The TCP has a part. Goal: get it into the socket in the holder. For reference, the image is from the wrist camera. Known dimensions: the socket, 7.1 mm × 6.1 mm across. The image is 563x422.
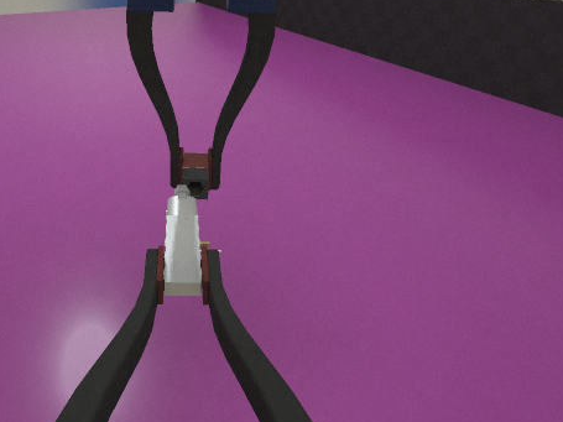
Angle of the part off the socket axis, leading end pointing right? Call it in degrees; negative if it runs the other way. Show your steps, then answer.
Leading end at [181, 190]
50 mm back along its center line: [182, 270]
If it were straight, that would be at [177, 269]
The difference has a component of 5.3 px right
At about 3.25 px/mm, that's 5.3 / 3.25 = 1.6 mm
Its rear end leans asin(1.6 / 50) = 2° that way, so its leading end points left
=> -2
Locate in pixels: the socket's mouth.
[195, 188]
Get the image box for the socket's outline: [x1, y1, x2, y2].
[186, 181, 203, 195]
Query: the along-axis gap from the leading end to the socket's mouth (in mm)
1.4 mm
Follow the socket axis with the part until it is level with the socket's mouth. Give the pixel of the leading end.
[182, 188]
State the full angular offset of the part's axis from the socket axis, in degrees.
2°
